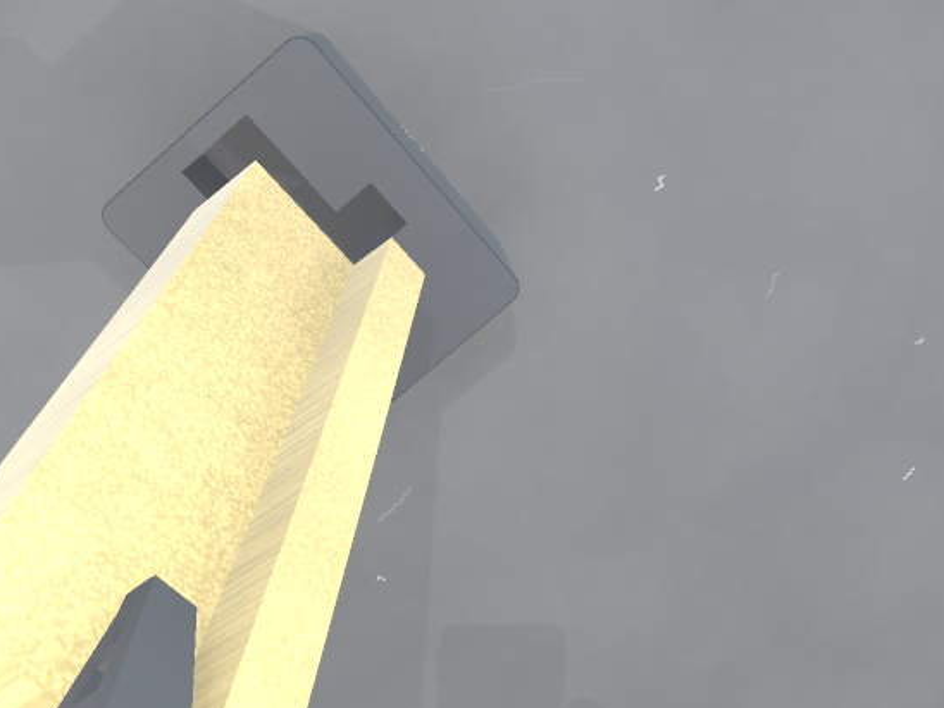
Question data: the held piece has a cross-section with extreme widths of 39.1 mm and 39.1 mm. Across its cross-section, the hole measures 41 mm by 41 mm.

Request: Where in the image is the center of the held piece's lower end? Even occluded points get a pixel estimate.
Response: (293, 256)
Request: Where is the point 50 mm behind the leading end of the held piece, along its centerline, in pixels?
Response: (228, 382)
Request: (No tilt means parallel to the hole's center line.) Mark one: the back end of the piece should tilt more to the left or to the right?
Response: right
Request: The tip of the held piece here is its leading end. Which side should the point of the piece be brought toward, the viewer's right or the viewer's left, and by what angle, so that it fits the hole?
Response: The viewer's left, 9°
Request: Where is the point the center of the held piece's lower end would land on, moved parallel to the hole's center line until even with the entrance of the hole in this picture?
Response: (302, 234)
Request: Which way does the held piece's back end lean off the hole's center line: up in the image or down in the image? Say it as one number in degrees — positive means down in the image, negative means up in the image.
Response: 13
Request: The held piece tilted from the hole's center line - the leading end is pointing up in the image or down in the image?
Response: Up
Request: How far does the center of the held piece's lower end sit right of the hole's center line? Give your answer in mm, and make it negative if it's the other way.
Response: 4.7
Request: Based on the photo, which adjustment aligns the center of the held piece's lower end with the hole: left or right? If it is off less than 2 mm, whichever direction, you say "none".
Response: Left
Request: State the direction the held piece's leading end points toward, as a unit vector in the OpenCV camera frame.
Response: [0.01, -0.56, 0.83]
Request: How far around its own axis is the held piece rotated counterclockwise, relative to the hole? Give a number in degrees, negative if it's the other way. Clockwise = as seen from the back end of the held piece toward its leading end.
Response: -1
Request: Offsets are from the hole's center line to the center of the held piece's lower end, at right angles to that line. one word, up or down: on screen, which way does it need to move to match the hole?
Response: up
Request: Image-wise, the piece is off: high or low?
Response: Low
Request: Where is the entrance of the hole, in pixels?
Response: (279, 213)
